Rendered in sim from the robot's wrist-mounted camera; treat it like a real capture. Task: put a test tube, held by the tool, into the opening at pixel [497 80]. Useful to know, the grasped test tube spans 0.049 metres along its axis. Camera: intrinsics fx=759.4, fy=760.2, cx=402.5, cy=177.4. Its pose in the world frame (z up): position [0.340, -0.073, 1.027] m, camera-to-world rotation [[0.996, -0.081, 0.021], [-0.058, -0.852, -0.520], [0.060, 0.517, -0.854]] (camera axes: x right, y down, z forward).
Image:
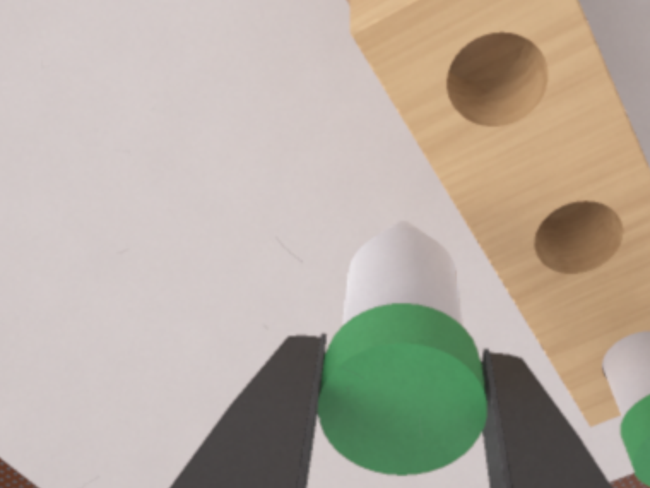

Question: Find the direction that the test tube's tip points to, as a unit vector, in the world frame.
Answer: [0.05, -0.12, -0.99]
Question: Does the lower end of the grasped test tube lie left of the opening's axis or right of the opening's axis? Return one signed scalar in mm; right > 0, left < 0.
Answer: -23.5
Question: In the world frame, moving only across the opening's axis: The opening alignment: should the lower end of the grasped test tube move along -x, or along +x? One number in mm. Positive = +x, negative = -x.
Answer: +19.8
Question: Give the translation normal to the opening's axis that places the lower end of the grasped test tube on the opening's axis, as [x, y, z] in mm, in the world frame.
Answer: [19.8, 23.9, 0.0]
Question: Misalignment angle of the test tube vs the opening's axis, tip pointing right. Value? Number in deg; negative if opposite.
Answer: +1.9
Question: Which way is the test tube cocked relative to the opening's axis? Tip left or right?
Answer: right
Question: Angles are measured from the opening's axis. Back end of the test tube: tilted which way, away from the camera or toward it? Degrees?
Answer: Toward the camera, 7.2°
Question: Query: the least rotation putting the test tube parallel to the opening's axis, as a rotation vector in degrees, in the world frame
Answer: [7, 3, 0]
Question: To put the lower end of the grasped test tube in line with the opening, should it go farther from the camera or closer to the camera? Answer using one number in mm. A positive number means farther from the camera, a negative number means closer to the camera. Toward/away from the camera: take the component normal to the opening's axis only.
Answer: -20.2
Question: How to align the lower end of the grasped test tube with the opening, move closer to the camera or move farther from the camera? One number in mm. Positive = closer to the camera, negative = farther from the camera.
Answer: +20.2
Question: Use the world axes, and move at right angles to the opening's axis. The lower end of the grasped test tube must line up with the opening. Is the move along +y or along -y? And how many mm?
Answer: +y, 23.9 mm
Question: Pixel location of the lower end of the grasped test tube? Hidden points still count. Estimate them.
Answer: (402, 231)
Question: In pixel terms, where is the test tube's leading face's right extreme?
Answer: (414, 229)
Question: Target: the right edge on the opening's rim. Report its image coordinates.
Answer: (547, 69)
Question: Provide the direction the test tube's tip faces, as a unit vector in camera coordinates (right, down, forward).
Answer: [0.00, -0.42, 0.91]
